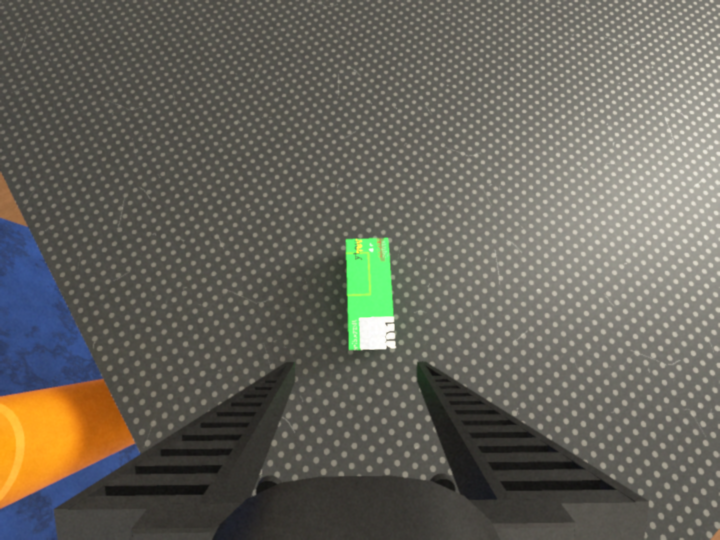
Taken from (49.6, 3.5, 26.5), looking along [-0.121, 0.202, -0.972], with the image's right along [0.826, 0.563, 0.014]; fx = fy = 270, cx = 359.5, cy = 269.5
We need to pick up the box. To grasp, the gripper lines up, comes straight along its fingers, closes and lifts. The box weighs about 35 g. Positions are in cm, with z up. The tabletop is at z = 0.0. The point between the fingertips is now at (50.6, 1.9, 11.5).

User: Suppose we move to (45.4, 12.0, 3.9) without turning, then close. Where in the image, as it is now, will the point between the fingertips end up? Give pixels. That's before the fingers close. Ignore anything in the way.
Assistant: (371, 227)

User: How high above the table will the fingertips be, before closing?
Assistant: 3.9 cm

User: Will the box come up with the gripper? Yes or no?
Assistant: No

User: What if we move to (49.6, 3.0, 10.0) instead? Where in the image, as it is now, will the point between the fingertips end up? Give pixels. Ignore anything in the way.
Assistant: (351, 341)

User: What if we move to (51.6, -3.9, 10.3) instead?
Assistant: (307, 477)

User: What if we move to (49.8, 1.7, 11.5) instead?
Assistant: (339, 366)

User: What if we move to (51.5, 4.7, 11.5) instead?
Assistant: (399, 335)

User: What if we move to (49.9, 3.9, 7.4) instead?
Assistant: (364, 332)

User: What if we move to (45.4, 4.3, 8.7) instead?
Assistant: (310, 288)
